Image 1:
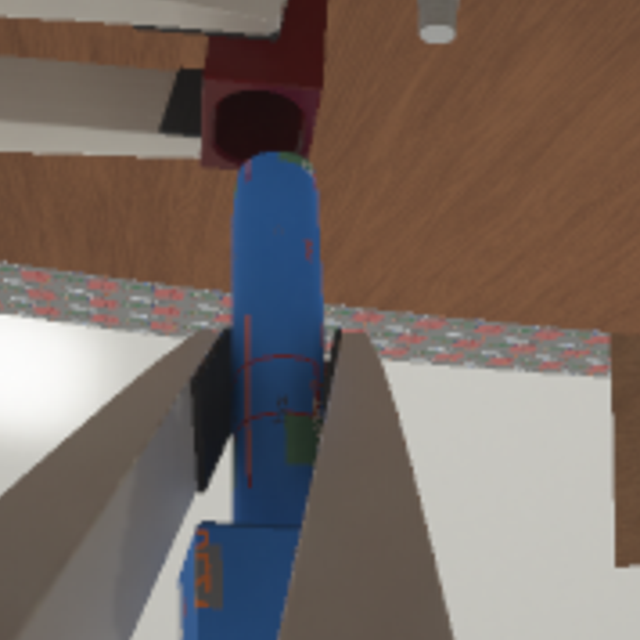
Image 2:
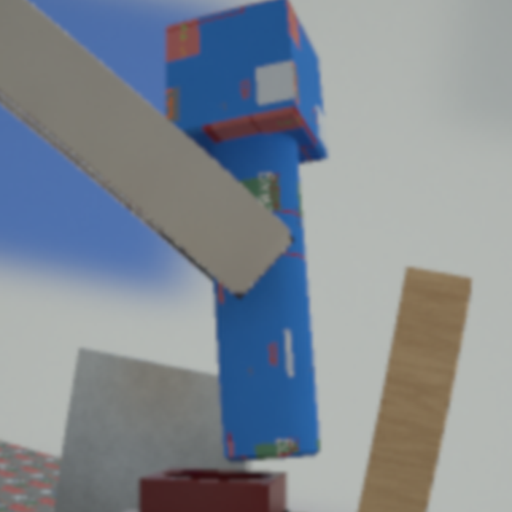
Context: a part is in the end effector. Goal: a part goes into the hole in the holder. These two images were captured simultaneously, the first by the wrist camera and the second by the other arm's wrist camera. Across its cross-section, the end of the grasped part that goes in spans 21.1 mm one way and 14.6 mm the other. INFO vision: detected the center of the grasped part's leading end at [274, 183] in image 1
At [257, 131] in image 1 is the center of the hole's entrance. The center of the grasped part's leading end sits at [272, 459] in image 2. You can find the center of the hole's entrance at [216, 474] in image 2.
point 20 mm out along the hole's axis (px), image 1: [248, 226]
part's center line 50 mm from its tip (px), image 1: [279, 427]
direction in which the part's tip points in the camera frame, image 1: [-0.09, -0.78, 0.62]
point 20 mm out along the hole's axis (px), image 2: [217, 380]
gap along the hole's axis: 3.3 mm
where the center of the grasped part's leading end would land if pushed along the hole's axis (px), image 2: [272, 474]
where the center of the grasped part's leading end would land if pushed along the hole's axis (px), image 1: [275, 169]

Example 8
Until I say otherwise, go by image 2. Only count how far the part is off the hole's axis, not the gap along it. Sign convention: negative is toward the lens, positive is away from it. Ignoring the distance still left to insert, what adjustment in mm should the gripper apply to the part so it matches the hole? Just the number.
-1.5

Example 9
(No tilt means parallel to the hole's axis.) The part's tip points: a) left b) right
b

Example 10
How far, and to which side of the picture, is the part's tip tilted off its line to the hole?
5° to the right

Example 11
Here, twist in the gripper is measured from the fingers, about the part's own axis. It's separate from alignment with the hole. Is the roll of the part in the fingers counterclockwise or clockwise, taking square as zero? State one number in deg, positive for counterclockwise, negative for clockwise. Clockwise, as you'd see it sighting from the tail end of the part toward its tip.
-17

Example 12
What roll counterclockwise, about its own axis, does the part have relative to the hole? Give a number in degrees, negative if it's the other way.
-7

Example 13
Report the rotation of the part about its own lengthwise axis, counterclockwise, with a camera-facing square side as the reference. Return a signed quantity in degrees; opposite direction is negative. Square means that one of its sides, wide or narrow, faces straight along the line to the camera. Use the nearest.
-18

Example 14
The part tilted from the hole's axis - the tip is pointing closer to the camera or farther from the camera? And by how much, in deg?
closer, 5°

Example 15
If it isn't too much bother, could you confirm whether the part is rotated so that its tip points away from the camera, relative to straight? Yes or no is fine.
No

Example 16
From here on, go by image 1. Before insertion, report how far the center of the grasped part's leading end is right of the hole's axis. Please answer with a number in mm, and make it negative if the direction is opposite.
+4.0
